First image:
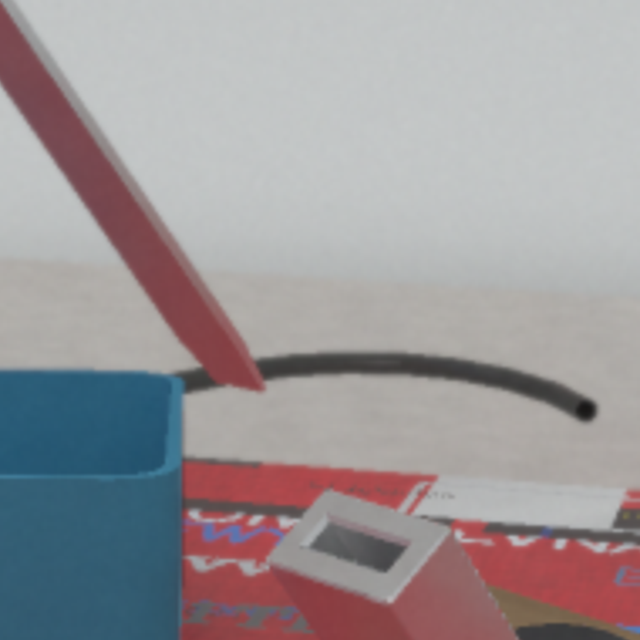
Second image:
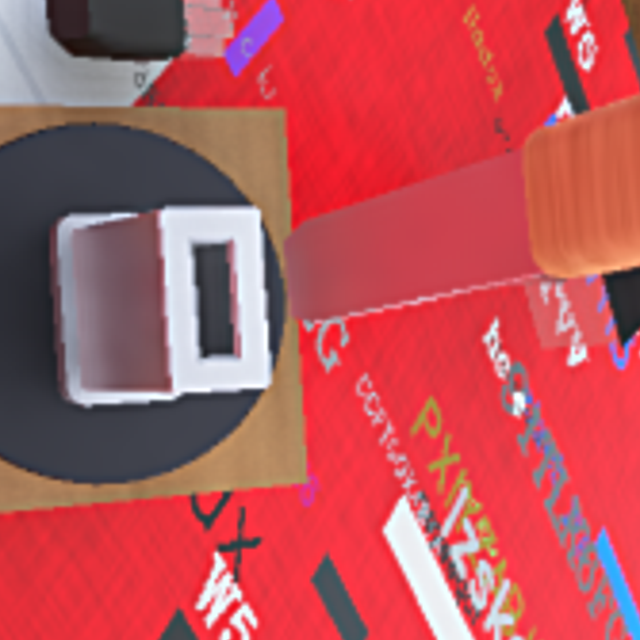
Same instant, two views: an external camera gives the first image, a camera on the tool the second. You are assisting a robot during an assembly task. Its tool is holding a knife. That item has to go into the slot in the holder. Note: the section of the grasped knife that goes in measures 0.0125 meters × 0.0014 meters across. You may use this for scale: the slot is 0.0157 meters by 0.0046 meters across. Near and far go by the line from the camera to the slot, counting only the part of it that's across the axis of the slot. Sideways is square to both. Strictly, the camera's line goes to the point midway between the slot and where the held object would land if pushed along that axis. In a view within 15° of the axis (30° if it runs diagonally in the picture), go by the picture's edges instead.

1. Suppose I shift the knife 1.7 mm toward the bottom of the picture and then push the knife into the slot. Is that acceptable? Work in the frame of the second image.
No. Swing the knife's rear end 3° toward the bottom of the picture, pivoting on its tip. Then make that move, and push it straight in.
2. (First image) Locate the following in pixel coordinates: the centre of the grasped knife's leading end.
(242, 386)
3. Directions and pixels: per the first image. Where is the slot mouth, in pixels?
(355, 543)
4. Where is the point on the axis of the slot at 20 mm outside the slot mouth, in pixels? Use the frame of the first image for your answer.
(286, 439)
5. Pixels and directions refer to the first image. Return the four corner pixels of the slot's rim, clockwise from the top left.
(326, 518), (406, 543), (384, 569), (305, 543)
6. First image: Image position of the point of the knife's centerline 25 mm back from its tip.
(139, 236)
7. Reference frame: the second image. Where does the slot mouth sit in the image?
(216, 299)
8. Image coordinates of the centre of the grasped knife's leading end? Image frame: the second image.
(289, 278)
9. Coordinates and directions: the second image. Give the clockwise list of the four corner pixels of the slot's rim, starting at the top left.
(195, 242), (229, 241), (236, 355), (202, 357)
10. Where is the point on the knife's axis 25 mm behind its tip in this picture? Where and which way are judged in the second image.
(368, 256)
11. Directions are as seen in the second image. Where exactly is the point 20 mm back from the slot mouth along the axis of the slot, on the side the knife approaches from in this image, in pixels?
(266, 294)
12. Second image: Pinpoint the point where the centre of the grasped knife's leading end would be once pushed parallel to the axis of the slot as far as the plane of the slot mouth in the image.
(212, 287)
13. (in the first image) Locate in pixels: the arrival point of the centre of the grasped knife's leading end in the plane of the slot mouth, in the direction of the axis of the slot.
(345, 542)
